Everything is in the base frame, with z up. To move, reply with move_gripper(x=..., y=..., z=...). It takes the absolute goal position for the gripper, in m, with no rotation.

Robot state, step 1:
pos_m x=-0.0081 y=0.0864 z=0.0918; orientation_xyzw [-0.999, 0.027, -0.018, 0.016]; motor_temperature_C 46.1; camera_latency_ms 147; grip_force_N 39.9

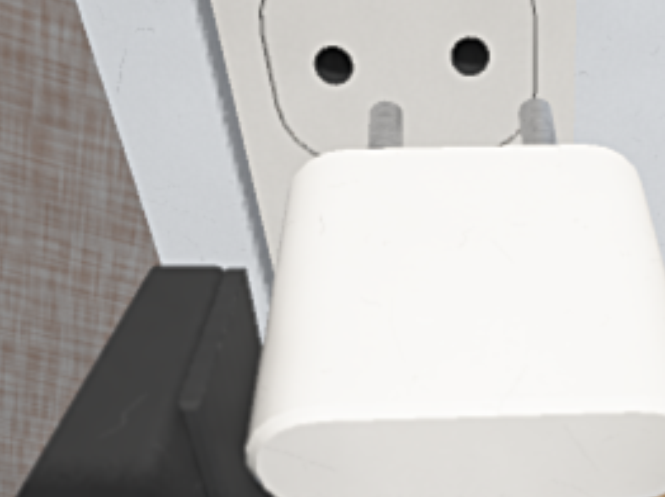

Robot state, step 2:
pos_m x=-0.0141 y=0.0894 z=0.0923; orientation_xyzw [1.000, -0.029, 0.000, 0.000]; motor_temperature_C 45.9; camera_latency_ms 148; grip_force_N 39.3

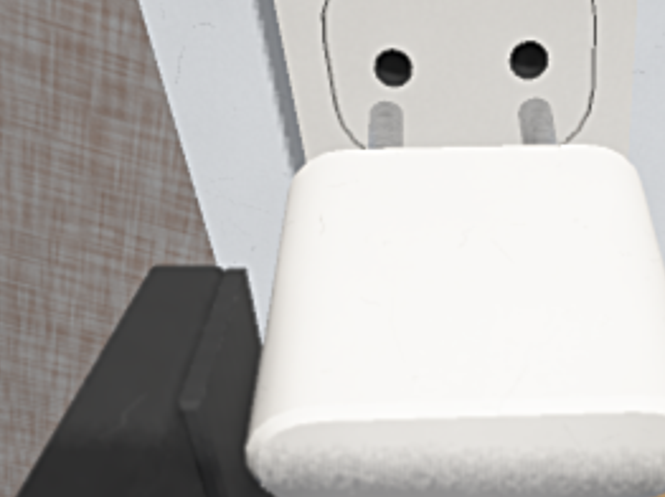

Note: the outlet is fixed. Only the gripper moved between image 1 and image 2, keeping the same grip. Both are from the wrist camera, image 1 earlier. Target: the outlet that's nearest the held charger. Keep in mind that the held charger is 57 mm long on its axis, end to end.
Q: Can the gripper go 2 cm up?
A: move_gripper(x=-0.0141, y=0.0894, z=0.1123)
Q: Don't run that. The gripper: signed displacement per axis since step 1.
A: x=-0.0060 y=0.0030 z=0.0005
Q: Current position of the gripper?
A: x=-0.0141 y=0.0894 z=0.0923
